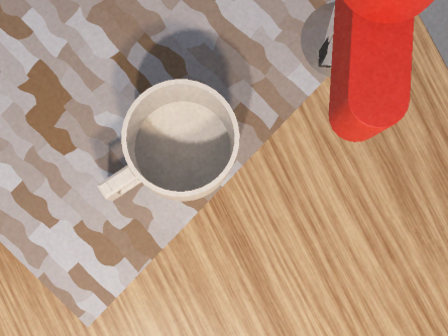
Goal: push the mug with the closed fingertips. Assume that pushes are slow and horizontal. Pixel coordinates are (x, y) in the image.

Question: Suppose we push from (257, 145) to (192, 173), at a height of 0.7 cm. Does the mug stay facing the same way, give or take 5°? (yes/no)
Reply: no

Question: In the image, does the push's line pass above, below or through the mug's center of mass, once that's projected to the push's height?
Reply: Below it

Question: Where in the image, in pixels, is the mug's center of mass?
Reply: (175, 148)

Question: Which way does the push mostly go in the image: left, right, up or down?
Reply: left
